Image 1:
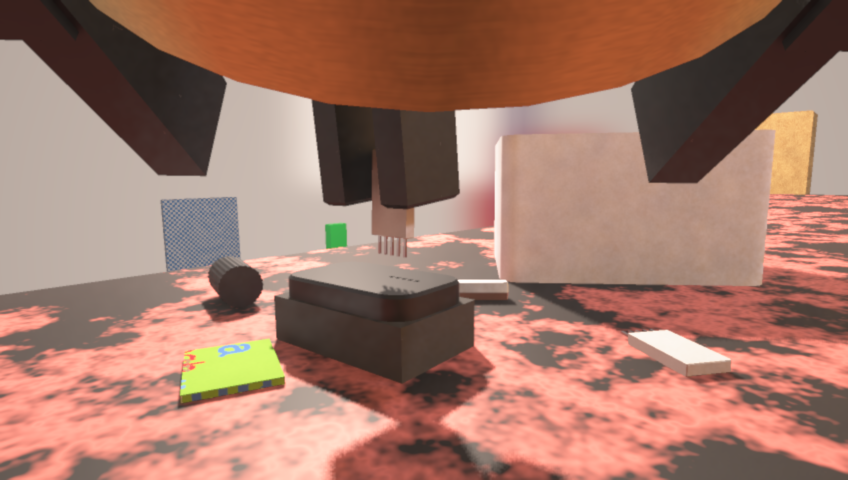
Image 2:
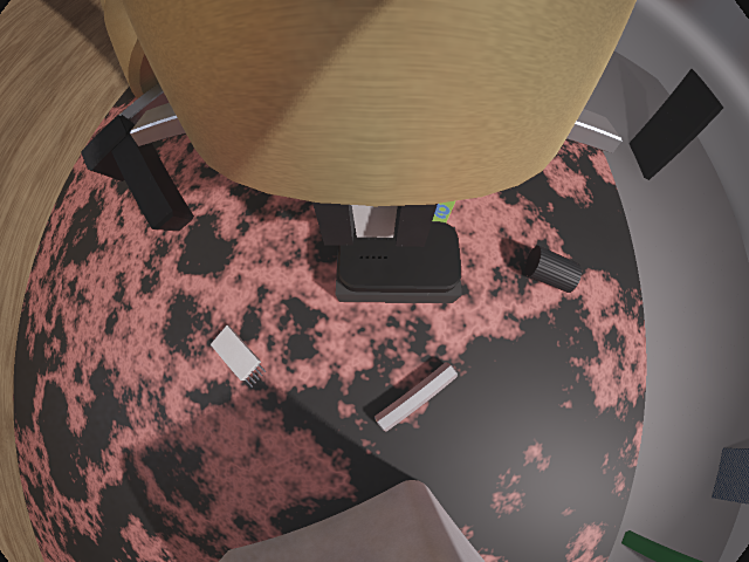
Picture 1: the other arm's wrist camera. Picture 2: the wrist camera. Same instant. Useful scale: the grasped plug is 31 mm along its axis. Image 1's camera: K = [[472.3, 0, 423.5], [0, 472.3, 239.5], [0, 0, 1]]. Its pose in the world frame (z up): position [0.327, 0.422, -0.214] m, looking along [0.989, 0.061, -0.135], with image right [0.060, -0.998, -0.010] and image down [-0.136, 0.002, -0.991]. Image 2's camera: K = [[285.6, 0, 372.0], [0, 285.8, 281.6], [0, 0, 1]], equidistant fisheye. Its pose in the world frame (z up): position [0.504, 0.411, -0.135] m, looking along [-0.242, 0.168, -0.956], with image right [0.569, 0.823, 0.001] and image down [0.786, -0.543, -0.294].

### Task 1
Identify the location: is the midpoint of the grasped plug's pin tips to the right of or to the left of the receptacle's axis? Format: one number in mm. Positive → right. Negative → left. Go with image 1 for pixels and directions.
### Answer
-3.5
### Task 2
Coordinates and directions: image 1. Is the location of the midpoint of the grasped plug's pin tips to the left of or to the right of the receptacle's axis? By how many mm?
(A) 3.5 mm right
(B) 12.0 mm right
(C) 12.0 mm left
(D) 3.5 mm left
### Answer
D
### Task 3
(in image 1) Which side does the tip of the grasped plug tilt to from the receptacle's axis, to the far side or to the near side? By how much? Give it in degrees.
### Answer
1 deg to the near side
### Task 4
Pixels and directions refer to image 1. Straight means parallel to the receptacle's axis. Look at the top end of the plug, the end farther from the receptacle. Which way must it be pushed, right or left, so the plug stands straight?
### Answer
Left
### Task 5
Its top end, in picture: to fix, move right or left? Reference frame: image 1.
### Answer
left
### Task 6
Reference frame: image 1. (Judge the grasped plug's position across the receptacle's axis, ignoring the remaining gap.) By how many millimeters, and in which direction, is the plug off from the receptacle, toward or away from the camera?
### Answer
2.9 mm toward the camera
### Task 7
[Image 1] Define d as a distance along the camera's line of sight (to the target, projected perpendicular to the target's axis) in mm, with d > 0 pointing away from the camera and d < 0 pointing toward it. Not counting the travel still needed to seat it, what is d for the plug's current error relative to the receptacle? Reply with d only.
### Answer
-2.9
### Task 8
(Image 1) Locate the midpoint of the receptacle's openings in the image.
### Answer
[404, 278]
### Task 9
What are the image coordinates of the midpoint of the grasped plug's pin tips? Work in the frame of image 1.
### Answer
[391, 255]
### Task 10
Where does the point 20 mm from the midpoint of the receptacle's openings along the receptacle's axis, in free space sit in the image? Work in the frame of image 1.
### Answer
[402, 213]
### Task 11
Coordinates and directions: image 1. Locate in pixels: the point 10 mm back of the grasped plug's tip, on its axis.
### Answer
[392, 221]
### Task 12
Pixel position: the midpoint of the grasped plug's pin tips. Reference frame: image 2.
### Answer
[375, 239]
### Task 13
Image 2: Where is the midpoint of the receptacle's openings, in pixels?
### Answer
[373, 256]
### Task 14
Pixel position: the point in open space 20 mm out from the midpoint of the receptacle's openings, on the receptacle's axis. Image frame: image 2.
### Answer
[373, 235]
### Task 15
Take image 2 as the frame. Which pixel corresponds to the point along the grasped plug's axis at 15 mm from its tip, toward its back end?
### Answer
[375, 222]
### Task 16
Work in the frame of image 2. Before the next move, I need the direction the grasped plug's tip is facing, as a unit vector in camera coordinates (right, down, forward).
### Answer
[0.01, 0.26, 0.97]
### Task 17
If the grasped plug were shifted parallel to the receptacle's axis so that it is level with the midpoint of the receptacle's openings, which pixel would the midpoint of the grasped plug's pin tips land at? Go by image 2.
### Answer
[375, 247]
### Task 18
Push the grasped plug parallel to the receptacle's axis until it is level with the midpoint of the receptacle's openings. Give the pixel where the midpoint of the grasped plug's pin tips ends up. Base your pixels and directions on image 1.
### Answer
[392, 281]
